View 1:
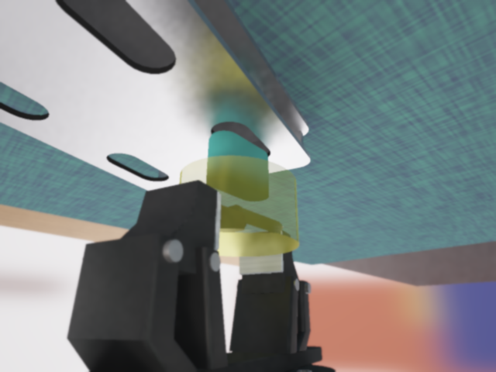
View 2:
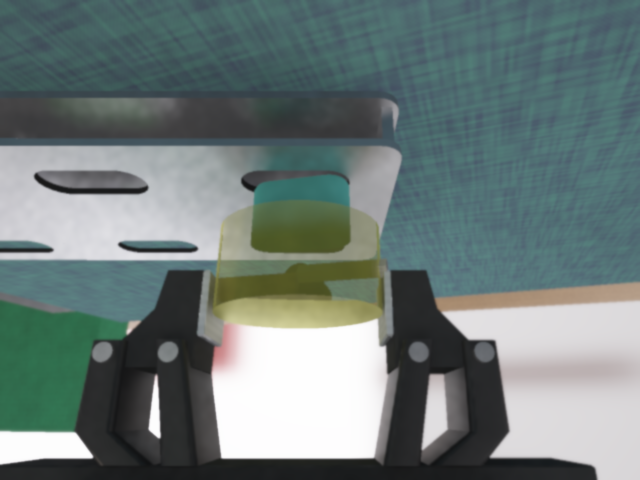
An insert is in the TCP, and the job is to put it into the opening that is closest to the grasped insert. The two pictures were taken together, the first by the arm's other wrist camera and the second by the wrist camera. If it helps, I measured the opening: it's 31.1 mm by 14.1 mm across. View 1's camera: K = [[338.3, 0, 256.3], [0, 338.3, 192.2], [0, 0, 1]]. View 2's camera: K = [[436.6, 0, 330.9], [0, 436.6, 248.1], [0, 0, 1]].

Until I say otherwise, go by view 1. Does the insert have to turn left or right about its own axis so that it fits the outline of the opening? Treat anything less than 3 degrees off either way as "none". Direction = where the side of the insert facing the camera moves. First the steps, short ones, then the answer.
Across its leading end, its midline runs from x=229, y=151 to x=250, y=142
Matched to the opening, that would run from x=227, y=150 to x=252, y=143
So it's rolled about 13° left
So: Right

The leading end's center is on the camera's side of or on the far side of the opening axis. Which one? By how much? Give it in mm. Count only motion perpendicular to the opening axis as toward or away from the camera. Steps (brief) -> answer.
View 1: leading end at x=240, y=147, opening at x=242, y=143
View 2: leading end at x=301, y=187, opening at x=295, y=183
Let g be the gap along the axis, d the offset away from view 1's camera, and s the offset to the right in view 1
s ≈ -0.9 mm
In view 1 it looks 1.3 mm out along the axis: 0.87 g + 0.49 d = 1.3
In view 2 it looks 1.8 mm across the axis (right is positive): 0.91 d + 0.41 s = 1.8
Solving: g = 0.2 mm, d = 2.4 mm
So: 2.4 mm to the far side

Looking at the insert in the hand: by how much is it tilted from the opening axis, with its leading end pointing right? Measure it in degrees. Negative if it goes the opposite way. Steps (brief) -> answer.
Leading end at x=240, y=147
30 mm back along its center line: x=238, y=223
If it were straight, that would be at x=237, y=223
The difference has a component of 0.6 px right
At about 2.89 px/mm, that's 0.6 / 2.89 = 0.2 mm
Its back end leans asin(0.2 / 30) = 0° that way
So: 0

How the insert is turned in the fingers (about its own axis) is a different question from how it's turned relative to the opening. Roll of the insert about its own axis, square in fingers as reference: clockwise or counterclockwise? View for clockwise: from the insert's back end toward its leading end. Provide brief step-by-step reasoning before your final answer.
Across its leading end, its midline runs from x=229, y=151 to x=250, y=142
Square in the fingers, that would run from x=227, y=150 to x=252, y=143
So it's rolled about 13° counterclockwise
So: Counterclockwise
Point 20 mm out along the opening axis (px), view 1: x=241, y=193
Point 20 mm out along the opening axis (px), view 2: x=293, y=248
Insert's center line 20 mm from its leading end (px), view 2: x=299, y=251
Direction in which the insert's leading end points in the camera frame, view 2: [0.00, -0.93, 0.36]
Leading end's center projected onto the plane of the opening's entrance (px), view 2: x=301, y=186
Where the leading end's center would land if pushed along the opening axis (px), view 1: x=240, y=146
